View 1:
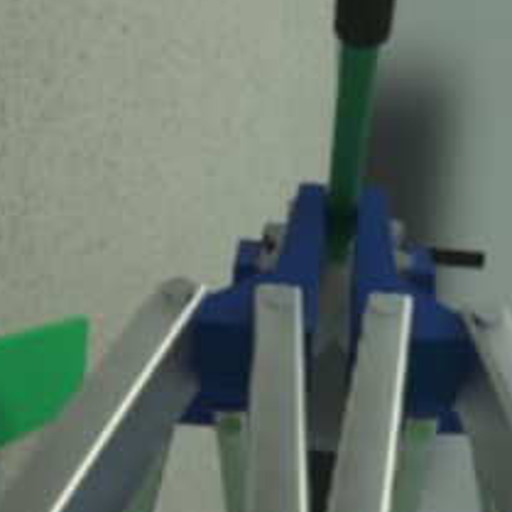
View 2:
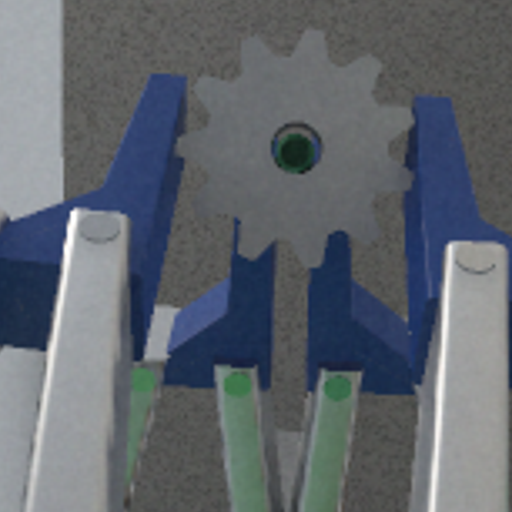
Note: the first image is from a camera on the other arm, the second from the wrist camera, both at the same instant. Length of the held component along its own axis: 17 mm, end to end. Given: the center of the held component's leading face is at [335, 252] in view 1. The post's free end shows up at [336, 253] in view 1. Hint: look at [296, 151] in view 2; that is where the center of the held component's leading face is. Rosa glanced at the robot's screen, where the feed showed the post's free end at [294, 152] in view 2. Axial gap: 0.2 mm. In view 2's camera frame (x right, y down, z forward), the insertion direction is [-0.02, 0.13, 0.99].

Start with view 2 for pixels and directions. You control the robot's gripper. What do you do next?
It's lined up and straight, so guide it straight on.
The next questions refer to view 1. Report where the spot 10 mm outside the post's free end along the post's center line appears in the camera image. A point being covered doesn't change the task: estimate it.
[333, 277]
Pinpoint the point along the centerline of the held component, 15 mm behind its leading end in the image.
[331, 288]
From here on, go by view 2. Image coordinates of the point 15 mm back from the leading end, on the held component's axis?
[296, 148]
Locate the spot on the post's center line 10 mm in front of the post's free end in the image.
[295, 151]
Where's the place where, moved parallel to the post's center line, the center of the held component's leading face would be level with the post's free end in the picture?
[296, 151]
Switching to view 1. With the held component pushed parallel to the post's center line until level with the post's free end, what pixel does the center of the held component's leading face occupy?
[335, 252]
